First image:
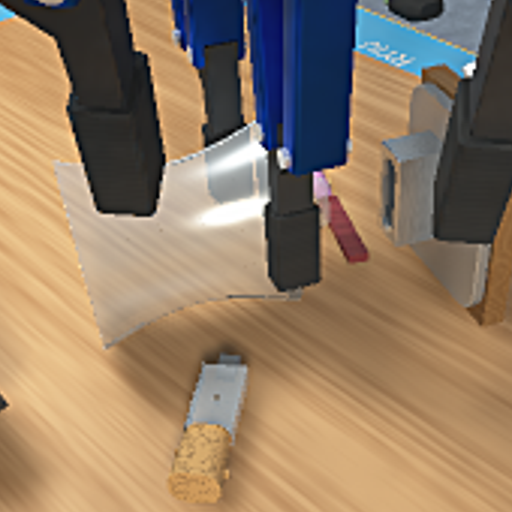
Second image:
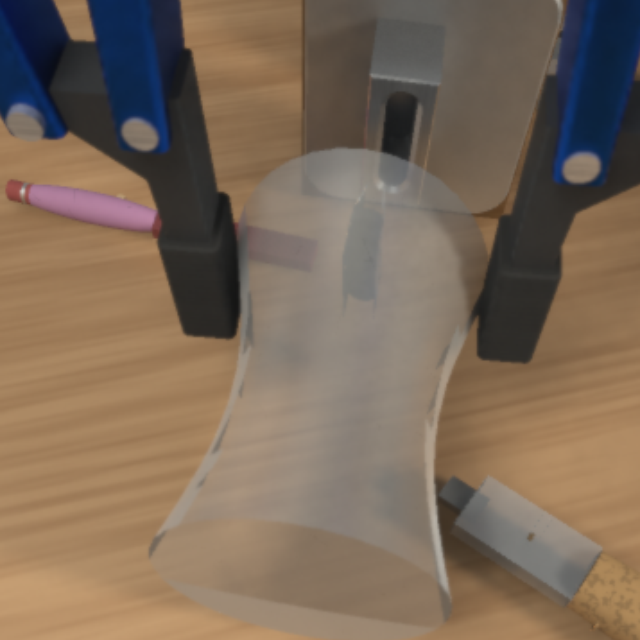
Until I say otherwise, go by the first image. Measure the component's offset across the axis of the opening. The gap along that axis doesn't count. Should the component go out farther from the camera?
No
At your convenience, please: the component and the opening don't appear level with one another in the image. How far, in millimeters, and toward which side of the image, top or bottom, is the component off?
Toward the top, 2.7 mm
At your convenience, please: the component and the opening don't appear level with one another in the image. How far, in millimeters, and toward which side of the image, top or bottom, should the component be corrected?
Toward the bottom, 2.7 mm
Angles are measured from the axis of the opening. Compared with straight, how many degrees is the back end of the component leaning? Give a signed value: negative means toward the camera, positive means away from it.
+3°
